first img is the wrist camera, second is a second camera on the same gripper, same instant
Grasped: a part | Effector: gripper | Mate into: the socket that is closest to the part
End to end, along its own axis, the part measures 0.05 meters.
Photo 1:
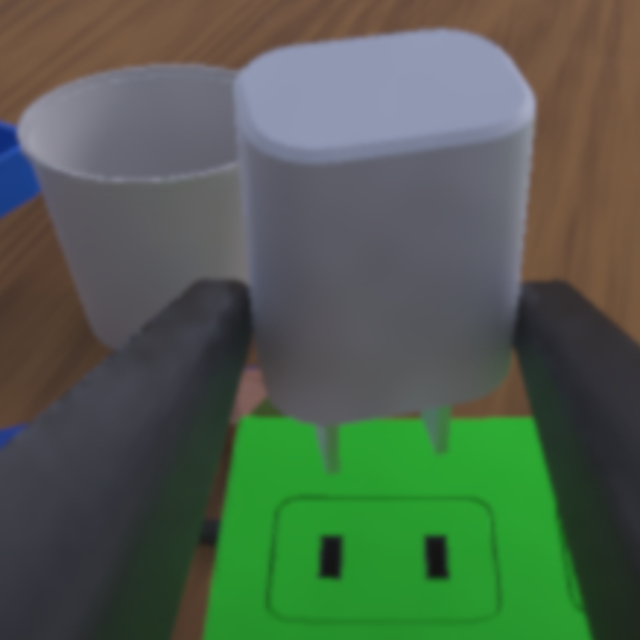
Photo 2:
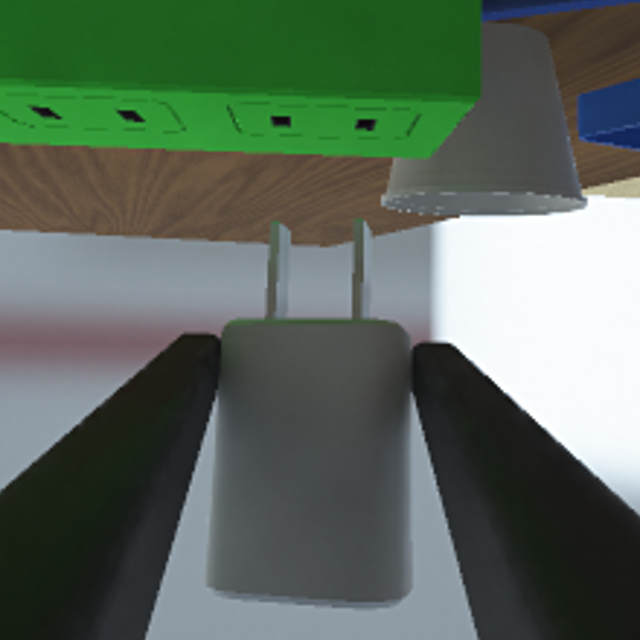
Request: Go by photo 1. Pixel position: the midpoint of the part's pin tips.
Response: (381, 446)

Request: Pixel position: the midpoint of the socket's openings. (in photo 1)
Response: (383, 557)

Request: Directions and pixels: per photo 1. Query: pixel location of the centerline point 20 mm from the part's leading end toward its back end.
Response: (382, 324)

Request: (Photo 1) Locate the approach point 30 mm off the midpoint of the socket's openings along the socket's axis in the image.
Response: (384, 363)

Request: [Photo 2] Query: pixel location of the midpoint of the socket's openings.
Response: (323, 123)

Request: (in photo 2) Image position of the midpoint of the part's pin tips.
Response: (321, 224)

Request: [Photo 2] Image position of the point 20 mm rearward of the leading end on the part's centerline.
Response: (316, 359)

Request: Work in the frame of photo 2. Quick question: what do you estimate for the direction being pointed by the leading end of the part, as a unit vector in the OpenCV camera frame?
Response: [0.03, -0.94, 0.34]

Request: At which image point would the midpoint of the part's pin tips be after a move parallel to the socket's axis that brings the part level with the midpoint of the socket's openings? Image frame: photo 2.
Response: (324, 128)

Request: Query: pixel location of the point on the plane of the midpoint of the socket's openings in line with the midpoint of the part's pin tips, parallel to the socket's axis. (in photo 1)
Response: (381, 534)

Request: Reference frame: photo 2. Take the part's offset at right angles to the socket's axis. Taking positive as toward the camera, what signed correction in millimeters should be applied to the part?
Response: +4 mm

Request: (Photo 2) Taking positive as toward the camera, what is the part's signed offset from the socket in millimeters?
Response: -4 mm

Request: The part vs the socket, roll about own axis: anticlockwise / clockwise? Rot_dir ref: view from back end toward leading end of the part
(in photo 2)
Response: Anticlockwise

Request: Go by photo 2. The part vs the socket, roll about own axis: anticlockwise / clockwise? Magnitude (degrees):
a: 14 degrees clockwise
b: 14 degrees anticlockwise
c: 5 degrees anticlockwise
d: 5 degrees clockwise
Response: b

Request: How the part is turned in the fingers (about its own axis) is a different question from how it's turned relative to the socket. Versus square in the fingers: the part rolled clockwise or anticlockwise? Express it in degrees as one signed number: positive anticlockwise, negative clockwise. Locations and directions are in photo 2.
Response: 14

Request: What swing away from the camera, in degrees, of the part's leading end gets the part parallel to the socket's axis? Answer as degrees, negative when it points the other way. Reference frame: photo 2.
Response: -9

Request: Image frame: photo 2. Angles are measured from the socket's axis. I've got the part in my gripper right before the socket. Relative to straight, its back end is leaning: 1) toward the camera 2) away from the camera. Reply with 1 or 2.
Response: 1
